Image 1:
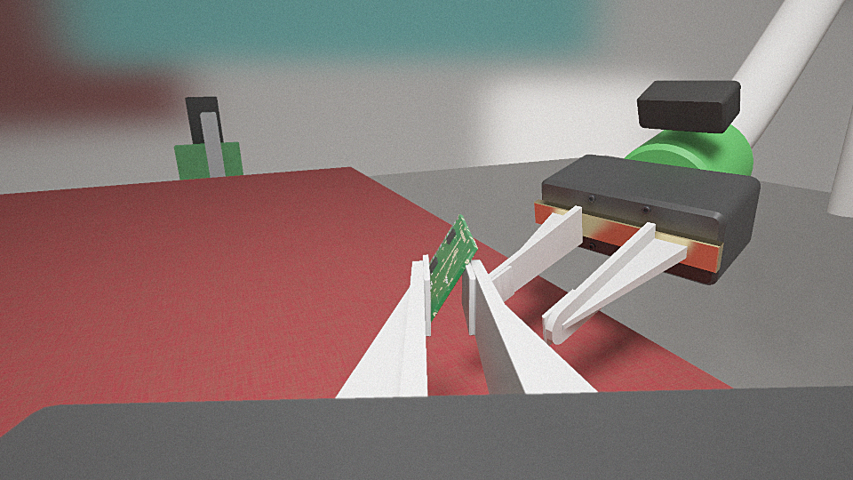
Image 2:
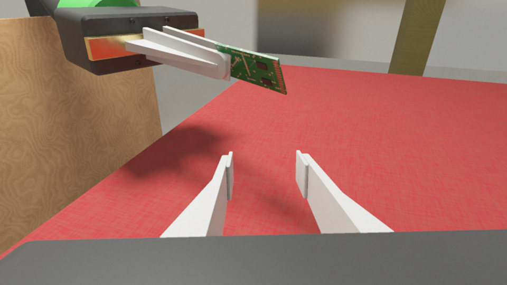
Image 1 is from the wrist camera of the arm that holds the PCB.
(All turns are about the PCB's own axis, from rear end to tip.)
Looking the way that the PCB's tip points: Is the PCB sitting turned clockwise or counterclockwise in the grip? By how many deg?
Clockwise, 31.4°
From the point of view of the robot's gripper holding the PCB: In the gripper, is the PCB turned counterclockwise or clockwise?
Clockwise
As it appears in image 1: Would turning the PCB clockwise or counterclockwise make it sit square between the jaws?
Counterclockwise
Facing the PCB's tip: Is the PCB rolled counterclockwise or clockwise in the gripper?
Counterclockwise
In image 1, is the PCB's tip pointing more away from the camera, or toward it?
Away
